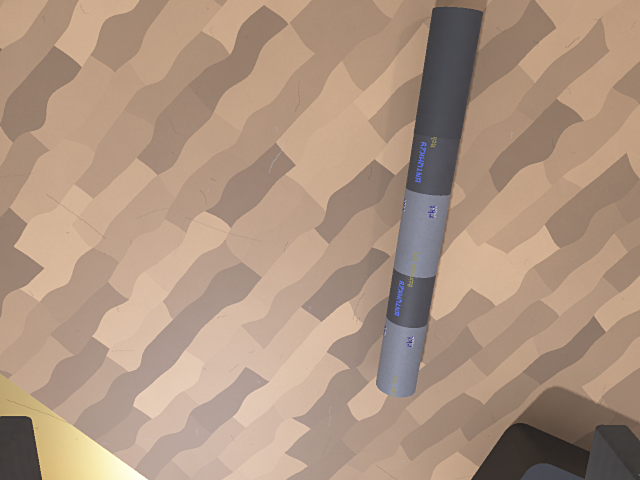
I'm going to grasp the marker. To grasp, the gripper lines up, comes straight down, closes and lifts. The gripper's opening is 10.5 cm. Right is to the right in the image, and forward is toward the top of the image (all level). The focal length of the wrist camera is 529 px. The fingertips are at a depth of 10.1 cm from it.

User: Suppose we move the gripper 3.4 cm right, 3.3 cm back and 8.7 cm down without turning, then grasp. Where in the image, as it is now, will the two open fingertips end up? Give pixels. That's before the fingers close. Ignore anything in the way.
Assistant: (266, 364) and (553, 369)

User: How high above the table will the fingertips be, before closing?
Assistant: 2.3 cm

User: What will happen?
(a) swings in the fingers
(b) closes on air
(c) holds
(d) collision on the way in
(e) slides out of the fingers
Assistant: b

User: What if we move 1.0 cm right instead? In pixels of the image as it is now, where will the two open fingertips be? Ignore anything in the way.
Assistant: (89, 450) and (637, 458)

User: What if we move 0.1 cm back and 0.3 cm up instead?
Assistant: (32, 463) and (593, 471)

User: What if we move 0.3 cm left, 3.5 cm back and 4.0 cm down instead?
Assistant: (119, 457) and (488, 462)

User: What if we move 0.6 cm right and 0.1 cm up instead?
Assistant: (67, 453) and (620, 461)

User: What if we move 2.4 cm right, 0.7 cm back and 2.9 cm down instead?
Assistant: (198, 394) and (621, 400)
